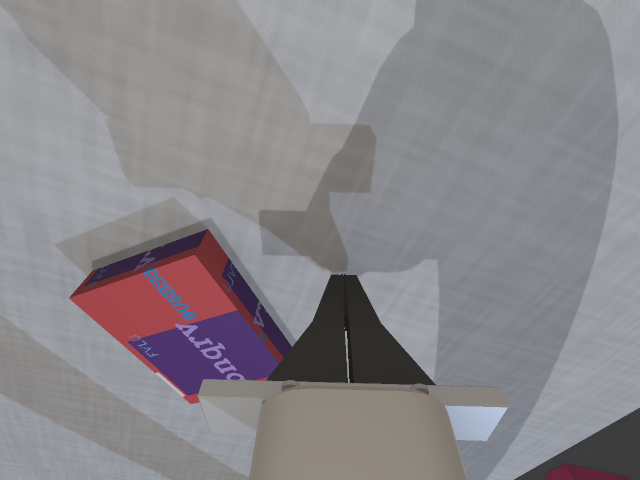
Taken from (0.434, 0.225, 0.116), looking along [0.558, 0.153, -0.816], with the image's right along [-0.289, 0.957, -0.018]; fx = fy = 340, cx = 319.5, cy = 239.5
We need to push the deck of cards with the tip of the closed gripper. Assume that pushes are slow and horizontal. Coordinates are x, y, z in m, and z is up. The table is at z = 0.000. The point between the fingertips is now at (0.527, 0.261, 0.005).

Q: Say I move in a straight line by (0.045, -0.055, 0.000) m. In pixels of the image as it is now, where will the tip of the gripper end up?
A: (205, 321)

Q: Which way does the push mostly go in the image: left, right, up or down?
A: left

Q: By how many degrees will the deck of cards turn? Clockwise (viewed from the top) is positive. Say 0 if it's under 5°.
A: 0
